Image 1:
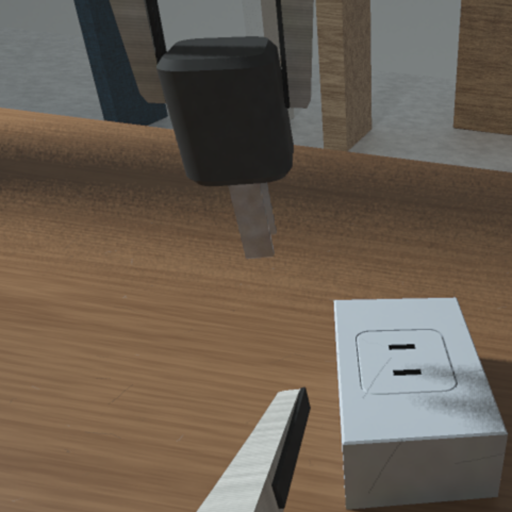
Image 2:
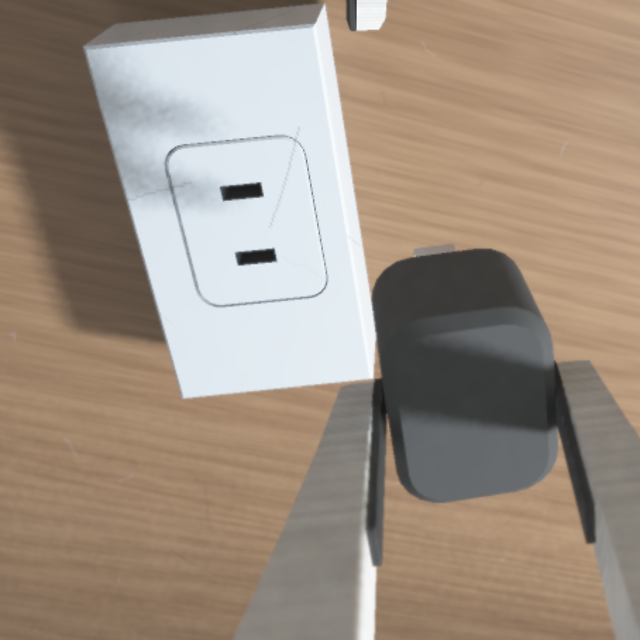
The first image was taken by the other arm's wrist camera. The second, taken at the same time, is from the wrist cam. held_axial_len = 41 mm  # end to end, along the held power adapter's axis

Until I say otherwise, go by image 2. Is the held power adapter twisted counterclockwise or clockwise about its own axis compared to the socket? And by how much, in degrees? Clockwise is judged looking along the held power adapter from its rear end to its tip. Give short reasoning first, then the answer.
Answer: Across its tip, its midline runs from (418, 289) to (457, 284)
Matched to the socket, that would run from (418, 289) to (457, 284)
So it's rolled about 0°
Answer: 0 degrees
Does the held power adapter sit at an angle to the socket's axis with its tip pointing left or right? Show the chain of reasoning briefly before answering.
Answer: Tip at (437, 287)
30 mm back along its center line: (462, 374)
If it were straight, that would be at (443, 377)
The difference has a component of 18.0 px right
At about 7.4 px/mm, that's 18.0 / 7.4 = 2.4 mm
Its rear end leans asin(2.4 / 30) = 5° that way, so its tip points left
Answer: left
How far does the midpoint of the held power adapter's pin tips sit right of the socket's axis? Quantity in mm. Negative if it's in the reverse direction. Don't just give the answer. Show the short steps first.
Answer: Tip at (437, 287), socket at (249, 224)
Gap along the axis ≈ 32.3 mm
Pushed straight in, it lands at (433, 217)
Its miss has a component of 180.8 px right
Scale that way ≈ 5.44 px/mm
Offset = 180.8 / 5.44 = 33.2 mm
Answer: 33.2
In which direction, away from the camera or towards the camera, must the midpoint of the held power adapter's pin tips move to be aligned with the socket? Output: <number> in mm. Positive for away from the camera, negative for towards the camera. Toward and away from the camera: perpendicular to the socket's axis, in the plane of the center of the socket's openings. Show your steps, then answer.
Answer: Image 2: tip at (437, 287), socket at (249, 224)
Image 1: tip at (262, 245), socket at (404, 359)
Let g be the gap along the axis, d the offset away from image 2's camera, and s the offset to the right in image 2
s ≈ 33.2 mm
In image 2 it looks -2.6 mm out along the axis: 0.37 g + 0.9 d - 0.22 s = -2.6
In image 1 it looks 25.7 mm out along the axis: 0.83 g + 0.54 d + 0.1 s = 25.7
Solving: g = 32.2 mm, d = -8.0 mm
Answer: 8.0
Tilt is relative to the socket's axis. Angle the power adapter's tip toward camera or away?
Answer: toward
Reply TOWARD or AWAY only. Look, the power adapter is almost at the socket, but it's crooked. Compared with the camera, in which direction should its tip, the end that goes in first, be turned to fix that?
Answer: TOWARD
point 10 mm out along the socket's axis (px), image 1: (405, 327)
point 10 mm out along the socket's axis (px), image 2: (241, 244)
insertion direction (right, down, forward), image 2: [-0.07, -0.52, 0.85]
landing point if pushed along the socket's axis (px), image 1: (276, 359)
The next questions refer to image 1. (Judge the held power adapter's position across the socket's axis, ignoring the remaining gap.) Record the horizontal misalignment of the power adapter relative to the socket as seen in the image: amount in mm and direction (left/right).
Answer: 34.2 mm left
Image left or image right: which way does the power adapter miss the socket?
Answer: Image left
